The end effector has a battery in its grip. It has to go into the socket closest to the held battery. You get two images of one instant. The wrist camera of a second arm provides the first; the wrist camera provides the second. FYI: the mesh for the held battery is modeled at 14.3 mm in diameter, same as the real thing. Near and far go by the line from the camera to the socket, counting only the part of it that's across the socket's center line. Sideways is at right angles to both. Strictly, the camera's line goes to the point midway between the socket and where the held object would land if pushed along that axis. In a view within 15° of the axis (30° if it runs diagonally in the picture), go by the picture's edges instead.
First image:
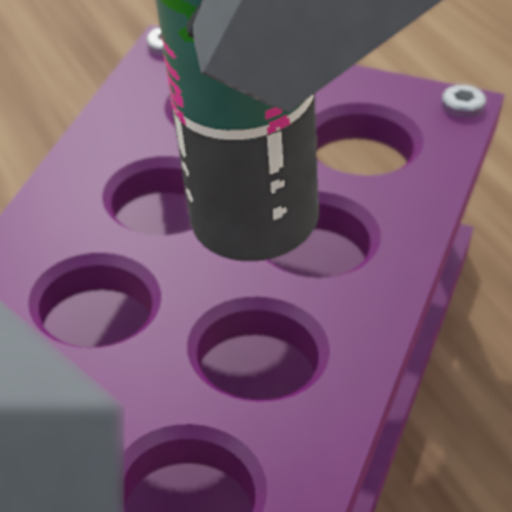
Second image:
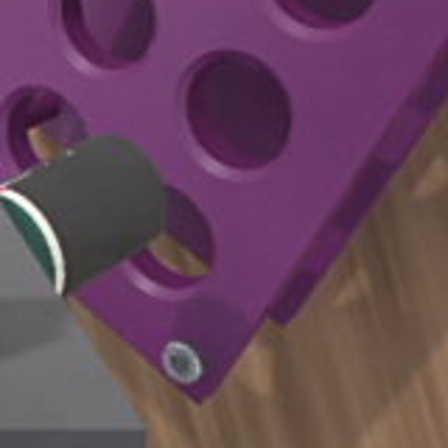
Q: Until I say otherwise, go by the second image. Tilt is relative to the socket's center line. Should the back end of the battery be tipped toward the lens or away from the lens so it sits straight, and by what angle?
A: Toward the lens, 7°
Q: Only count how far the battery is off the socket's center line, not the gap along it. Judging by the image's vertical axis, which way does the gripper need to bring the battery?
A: Up
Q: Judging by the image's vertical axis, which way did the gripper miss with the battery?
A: Down
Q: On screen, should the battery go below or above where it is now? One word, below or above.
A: above
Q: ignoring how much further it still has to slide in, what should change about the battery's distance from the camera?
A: make it closer
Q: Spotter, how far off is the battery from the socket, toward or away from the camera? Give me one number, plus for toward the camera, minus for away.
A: -2.8 mm
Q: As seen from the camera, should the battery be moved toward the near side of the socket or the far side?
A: near
